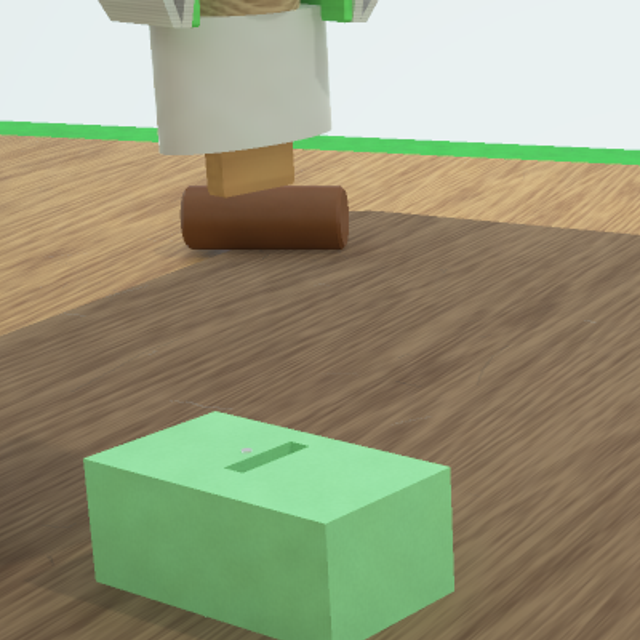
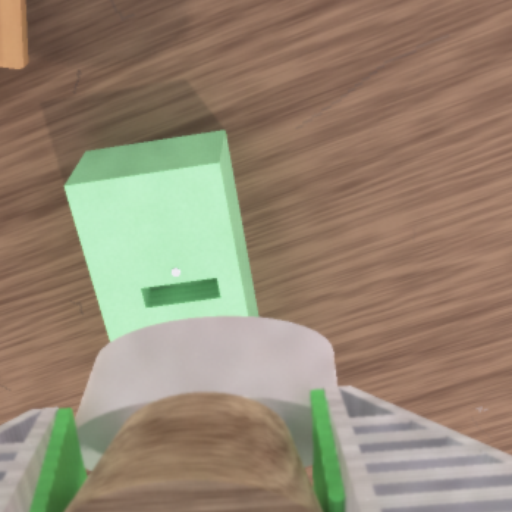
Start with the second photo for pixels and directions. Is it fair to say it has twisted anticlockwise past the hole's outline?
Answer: No

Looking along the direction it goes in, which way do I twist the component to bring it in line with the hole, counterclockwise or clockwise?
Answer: Twist it 5° counterclockwise.

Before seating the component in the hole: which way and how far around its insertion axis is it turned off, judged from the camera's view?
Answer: clockwise 5°

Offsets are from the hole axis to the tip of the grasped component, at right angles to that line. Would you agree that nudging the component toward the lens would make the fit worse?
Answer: Yes

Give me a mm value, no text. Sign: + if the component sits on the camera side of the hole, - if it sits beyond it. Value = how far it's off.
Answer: 17

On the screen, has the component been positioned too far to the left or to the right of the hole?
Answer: It has been positioned too far to the right.

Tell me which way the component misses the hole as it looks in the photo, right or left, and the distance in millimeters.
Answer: Right, 8 millimeters
